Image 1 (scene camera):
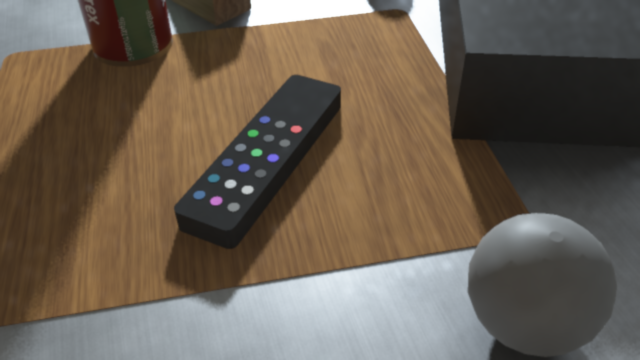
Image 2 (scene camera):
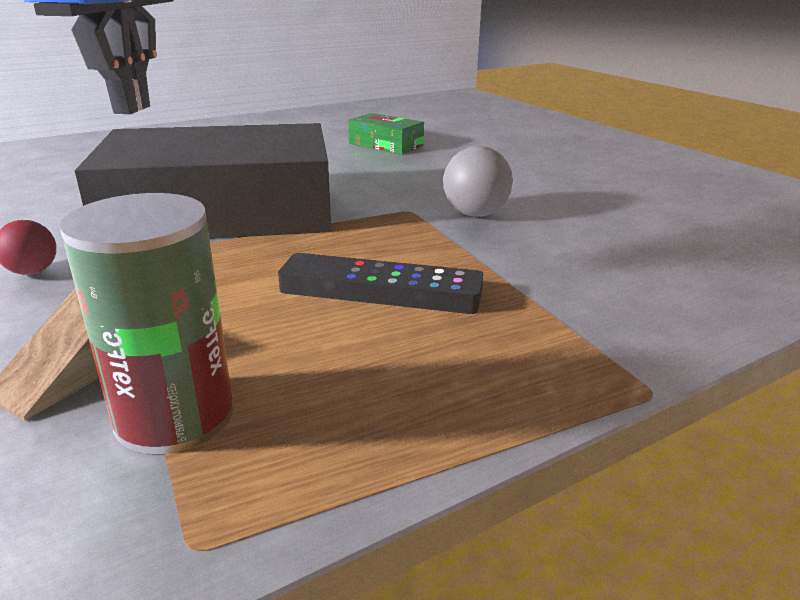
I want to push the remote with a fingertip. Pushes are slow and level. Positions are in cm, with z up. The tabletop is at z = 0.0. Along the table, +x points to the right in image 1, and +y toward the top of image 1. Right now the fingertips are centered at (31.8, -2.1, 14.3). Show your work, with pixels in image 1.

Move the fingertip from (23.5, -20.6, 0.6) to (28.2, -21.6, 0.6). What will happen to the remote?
Center of mass: (266, 151)
Path: (166, 179) to (238, 190)
Looking along the push, its line passes 3.7 cm right of the center of mass.
Pushing on the right turns it counterclockwise.
Answer: It slides, and turns counterclockwise by about 20° (seen from above).
